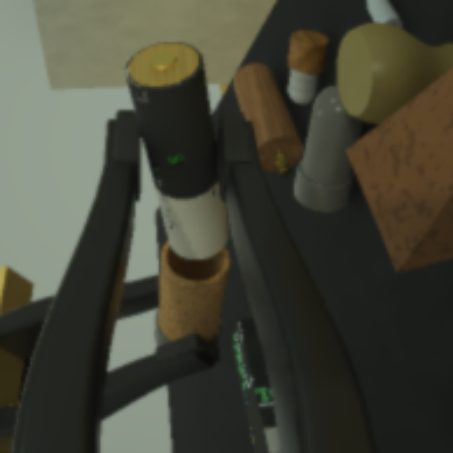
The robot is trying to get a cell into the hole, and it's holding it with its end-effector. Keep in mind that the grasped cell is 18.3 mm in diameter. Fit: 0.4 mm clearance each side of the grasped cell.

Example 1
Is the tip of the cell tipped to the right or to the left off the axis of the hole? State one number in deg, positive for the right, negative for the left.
10.5
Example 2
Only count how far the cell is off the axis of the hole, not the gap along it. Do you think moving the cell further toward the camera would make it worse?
Yes
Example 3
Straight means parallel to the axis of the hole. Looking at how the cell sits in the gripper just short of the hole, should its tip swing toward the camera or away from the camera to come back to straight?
Its tip should swing 2.7° toward the camera.
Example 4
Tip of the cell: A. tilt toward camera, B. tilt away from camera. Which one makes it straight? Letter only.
A
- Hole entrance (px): x=195, y=257
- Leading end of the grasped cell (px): x=198, y=235
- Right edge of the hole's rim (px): x=224, y=260
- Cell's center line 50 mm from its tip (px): x=173, y=112
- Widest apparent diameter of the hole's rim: 59 px
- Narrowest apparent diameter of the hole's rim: 46 px
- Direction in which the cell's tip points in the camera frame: [0.18, 0.71, 0.68]
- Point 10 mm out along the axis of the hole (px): x=197, y=237
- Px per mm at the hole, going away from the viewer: 2.4
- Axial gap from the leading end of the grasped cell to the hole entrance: 0.0140 m
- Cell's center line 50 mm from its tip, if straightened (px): x=211, y=106
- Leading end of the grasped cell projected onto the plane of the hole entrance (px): x=196, y=263
